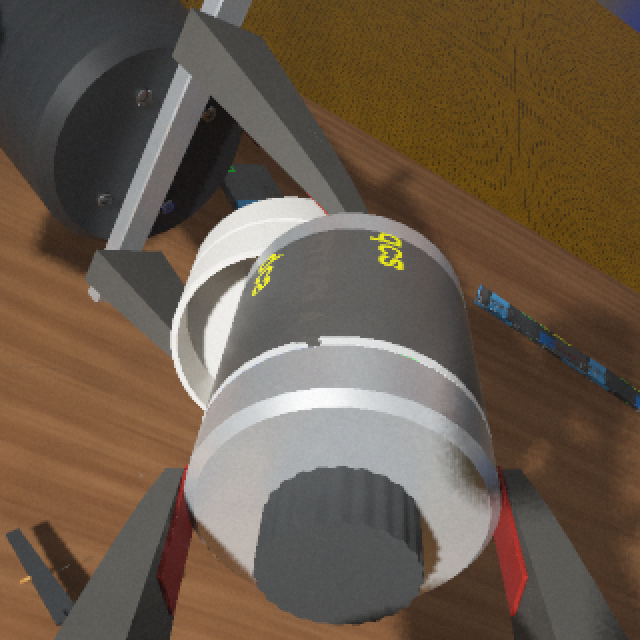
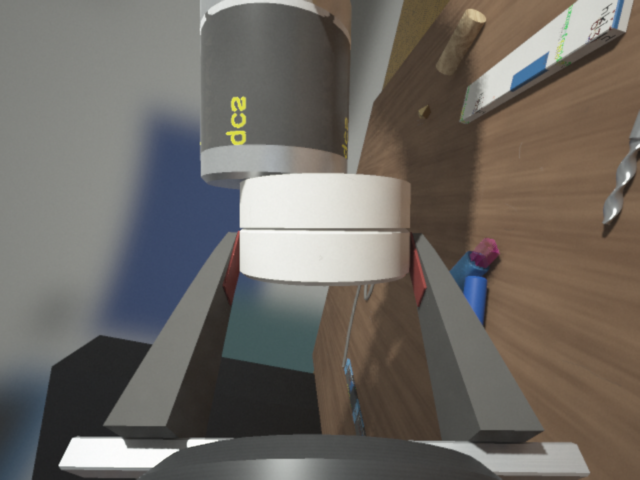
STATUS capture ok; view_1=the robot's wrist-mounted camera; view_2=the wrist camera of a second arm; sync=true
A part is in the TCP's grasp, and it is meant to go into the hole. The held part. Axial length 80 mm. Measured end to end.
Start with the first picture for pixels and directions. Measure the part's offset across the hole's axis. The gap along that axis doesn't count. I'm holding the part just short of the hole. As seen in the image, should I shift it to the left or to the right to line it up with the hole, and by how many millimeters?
To the left, 16.0 mm

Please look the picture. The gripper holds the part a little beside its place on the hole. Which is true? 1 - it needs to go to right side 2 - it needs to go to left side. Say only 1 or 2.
2

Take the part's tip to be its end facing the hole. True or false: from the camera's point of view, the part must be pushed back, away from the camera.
True

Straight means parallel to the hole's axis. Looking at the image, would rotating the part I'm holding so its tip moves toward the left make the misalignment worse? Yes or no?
No
